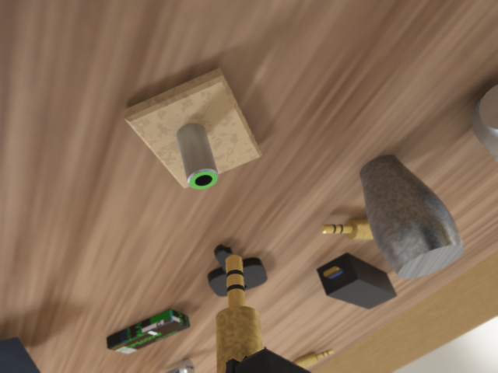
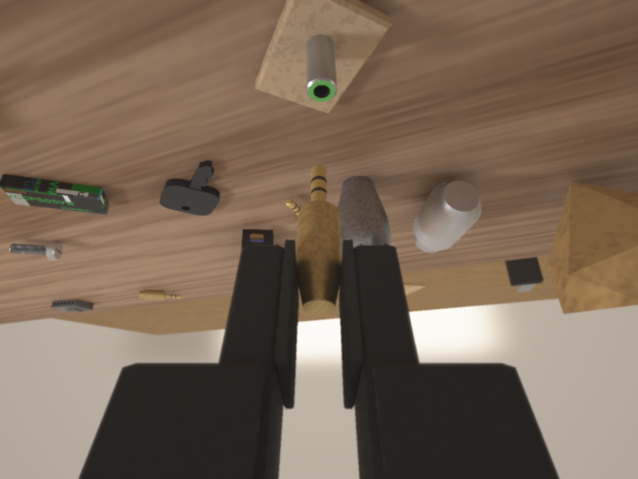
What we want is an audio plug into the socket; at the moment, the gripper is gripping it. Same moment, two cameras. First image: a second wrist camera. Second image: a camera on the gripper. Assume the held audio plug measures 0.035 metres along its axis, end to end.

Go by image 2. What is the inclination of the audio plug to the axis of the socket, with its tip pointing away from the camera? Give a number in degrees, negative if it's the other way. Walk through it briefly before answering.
If it were straight, the audio plug would be seen about 56° from end-on
It's seen about 41° from end-on
Its rear end leans 56 - 41 = 15° nearer to the camera, so its tip points further from the camera
Final answer: 15
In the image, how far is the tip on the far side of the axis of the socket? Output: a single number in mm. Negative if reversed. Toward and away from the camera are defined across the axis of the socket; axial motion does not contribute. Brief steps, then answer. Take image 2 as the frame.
Image 2: tip at (318, 169), socket at (321, 91)
Image 1: tip at (233, 258), socket at (203, 180)
Let g be the gap along the axis, d the offset away from image 2's camera, and s the offset to the right in image 2
s ≈ -1.3 mm
In image 2 it looks 16.5 mm out along the axis: 0.69 g + 0.72 d + 0.01 s = 16.5
In image 1 it looks 2.0 mm across the axis (right is positive): 0.66 d + 0.75 s = 2.0
Solving: g = 19.2 mm, d = 4.5 mm
Final answer: 4.5
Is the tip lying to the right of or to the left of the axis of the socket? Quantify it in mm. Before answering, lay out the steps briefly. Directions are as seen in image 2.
Tip at (318, 169), socket at (321, 91)
Gap along the axis ≈ 19.1 mm
Pushed straight in, it lands at (317, 105)
Its miss has a component of 5.1 px to the left
Scale that way ≈ 4.04 px/mm
Offset = 5.1 / 4.04 = 1.3 mm
Final answer: left, 1.3 mm
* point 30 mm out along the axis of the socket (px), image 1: (235, 300)
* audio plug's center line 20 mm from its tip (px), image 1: (239, 346)
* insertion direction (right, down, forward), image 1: [-0.26, -0.79, 0.56]
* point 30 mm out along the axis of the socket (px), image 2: (325, 200)
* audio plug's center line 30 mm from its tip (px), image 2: (318, 281)
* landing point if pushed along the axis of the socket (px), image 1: (214, 188)
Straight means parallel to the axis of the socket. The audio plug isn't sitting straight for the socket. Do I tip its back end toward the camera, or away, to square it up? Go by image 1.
Away
